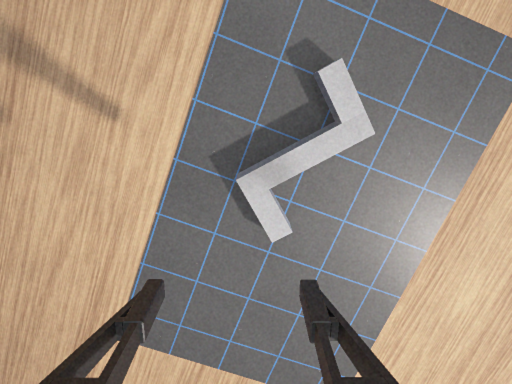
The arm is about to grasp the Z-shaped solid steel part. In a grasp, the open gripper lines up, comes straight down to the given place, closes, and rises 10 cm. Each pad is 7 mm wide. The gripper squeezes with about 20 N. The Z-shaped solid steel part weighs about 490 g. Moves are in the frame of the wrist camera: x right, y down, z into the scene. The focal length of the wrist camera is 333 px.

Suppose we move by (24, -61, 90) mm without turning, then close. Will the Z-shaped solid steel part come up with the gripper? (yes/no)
yes
